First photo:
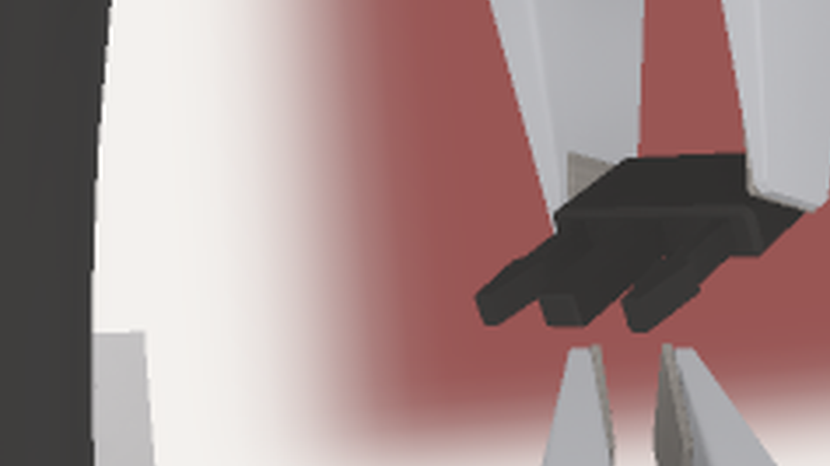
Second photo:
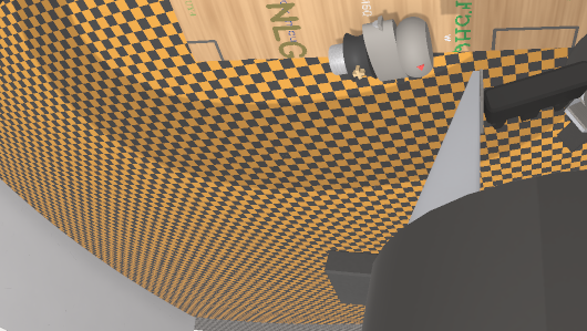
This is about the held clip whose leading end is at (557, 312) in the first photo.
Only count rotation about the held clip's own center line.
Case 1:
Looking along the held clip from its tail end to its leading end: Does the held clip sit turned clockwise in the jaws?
no
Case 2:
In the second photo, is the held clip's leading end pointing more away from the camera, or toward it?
away
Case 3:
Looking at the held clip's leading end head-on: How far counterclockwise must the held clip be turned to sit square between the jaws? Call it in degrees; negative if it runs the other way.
16
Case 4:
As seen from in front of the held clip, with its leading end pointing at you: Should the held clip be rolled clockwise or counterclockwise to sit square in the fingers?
counterclockwise
